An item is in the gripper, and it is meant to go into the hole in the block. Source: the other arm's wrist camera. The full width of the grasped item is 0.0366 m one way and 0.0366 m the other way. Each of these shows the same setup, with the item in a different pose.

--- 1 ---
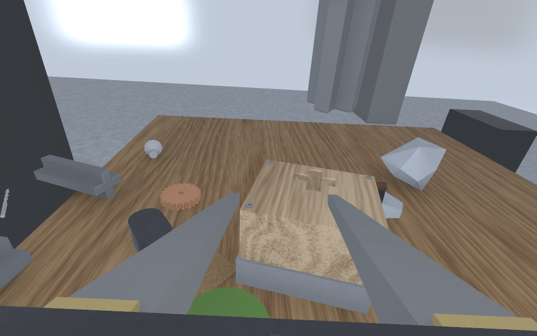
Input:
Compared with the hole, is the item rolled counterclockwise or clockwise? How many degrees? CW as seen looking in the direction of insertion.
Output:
21° clockwise
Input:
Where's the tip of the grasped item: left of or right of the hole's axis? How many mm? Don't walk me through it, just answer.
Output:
2.5 mm right
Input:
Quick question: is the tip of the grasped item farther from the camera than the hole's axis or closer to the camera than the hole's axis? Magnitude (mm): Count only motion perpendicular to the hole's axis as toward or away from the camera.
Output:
3.0 mm closer
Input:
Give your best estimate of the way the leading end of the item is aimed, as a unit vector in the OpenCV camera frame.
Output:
[-0.04, 0.83, 0.55]
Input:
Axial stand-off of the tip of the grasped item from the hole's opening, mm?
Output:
69.3 mm

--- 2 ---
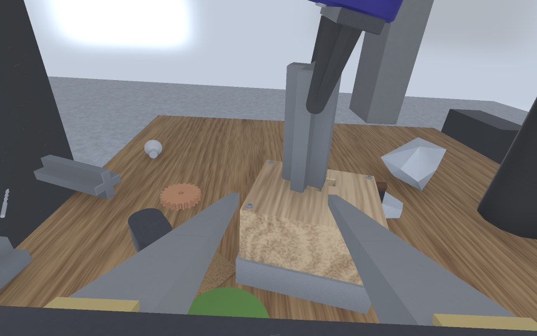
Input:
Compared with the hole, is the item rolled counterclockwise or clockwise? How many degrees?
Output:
12° clockwise
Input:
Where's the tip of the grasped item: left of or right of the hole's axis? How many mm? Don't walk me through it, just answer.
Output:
9.8 mm left
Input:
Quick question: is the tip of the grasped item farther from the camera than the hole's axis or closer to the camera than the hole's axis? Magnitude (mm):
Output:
10.1 mm closer
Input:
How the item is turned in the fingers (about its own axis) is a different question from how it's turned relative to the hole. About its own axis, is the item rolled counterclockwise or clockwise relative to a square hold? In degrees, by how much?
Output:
19° clockwise
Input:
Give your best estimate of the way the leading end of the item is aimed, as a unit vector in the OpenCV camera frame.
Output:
[-0.01, 0.85, 0.53]
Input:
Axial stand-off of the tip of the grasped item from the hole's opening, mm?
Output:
2.2 mm

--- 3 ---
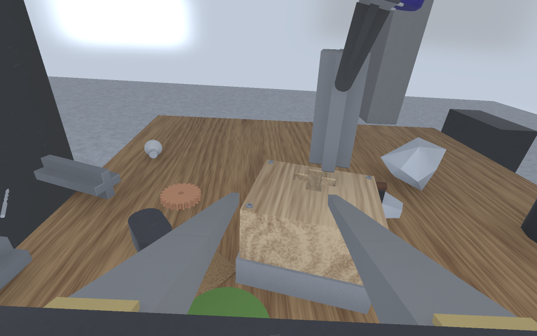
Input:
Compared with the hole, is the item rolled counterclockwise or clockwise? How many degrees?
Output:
3° clockwise
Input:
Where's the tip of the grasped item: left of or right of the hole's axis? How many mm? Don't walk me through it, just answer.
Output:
10.3 mm right
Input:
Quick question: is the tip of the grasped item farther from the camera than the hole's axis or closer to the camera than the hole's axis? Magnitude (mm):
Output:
14.2 mm farther
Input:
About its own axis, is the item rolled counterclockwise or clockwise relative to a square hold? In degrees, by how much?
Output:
0°
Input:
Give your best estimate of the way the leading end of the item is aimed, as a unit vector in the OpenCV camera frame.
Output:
[-0.03, 0.89, 0.46]
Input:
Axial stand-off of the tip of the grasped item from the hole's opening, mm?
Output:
11.5 mm

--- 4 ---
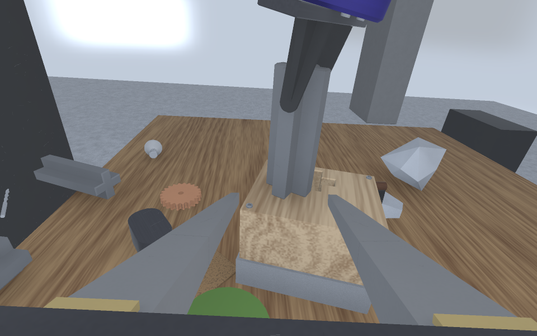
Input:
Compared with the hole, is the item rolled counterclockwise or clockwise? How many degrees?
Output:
18° clockwise
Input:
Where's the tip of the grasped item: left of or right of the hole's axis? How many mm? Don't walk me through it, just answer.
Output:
21.9 mm left
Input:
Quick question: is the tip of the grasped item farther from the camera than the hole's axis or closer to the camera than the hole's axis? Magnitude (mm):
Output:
25.0 mm closer
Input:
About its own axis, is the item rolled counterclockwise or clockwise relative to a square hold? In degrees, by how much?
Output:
0°
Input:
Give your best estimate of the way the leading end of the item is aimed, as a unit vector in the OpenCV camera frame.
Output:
[-0.06, 0.88, 0.47]
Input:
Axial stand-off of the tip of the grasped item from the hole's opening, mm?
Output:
1.9 mm

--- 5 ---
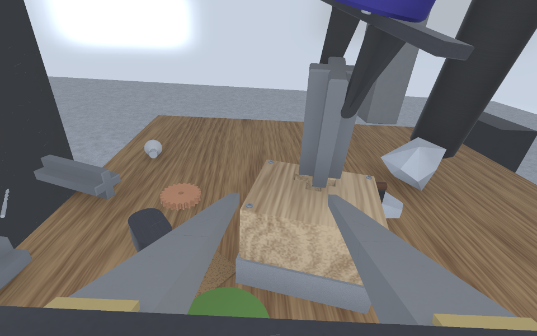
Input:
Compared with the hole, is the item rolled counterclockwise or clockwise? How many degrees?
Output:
4° counterclockwise
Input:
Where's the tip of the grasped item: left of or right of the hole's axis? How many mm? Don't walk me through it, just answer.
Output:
3.0 mm right
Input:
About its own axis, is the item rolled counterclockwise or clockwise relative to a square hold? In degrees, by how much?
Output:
28° clockwise
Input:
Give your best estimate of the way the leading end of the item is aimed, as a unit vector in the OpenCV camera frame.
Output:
[0.01, 0.72, 0.70]
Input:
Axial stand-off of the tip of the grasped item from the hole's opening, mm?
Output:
7.1 mm

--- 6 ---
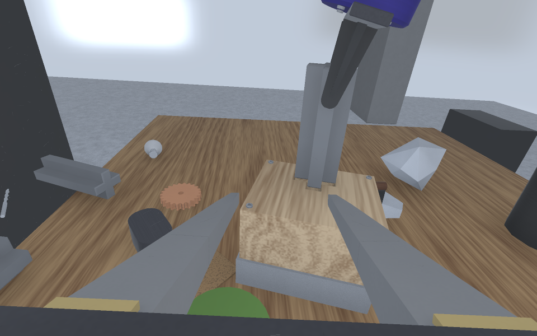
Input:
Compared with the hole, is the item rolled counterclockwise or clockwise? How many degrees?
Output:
0°
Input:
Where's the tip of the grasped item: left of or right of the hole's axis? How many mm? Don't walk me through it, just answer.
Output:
0.0 mm
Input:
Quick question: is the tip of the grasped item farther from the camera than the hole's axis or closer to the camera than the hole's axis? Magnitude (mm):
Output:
0.1 mm farther
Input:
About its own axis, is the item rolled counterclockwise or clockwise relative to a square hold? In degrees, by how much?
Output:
0°
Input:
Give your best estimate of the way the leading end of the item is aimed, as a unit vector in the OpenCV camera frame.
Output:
[-0.05, 0.88, 0.47]
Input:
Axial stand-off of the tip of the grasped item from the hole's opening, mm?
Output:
1.3 mm

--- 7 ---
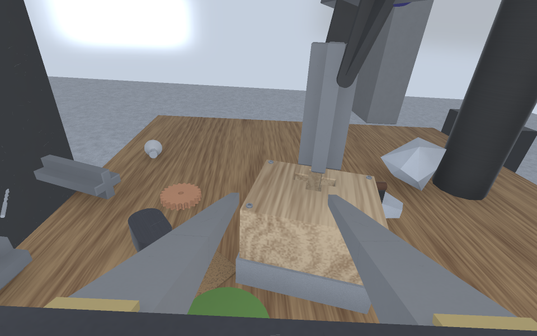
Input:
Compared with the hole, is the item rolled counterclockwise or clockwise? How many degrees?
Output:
2° clockwise
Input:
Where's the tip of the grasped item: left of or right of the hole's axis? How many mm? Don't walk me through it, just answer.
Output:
1.9 mm right
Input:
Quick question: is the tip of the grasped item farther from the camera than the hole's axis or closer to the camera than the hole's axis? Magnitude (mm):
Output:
2.8 mm closer
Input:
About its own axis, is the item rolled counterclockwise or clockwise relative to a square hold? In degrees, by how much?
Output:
23° clockwise
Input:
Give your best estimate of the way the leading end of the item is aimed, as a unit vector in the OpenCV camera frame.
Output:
[-0.06, 0.92, 0.39]
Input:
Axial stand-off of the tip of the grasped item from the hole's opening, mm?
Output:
16.1 mm
